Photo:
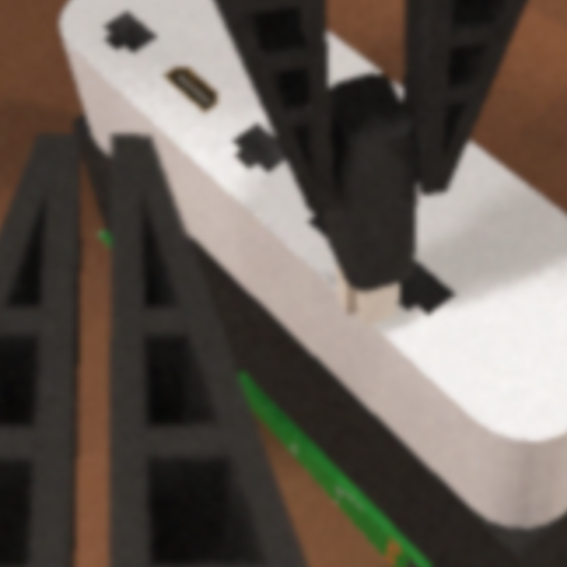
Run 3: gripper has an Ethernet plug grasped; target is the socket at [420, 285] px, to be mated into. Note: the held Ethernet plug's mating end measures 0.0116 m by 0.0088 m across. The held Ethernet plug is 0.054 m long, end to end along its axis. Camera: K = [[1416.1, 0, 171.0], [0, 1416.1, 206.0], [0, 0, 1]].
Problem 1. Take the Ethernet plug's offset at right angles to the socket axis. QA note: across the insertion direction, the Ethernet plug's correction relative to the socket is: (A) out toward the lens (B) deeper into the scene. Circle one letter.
B
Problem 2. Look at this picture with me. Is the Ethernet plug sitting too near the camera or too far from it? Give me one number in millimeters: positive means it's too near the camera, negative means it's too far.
+3.9 mm
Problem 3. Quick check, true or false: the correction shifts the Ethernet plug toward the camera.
False
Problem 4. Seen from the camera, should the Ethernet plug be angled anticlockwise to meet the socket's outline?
Yes
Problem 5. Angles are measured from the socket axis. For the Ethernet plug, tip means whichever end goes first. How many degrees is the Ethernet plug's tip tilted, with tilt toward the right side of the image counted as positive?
-2°
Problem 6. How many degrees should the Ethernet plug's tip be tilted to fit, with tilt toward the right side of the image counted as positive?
2°
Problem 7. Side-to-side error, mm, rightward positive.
-9.5 mm
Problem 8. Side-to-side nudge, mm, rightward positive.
9.5 mm
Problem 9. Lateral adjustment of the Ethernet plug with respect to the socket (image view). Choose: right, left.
Right
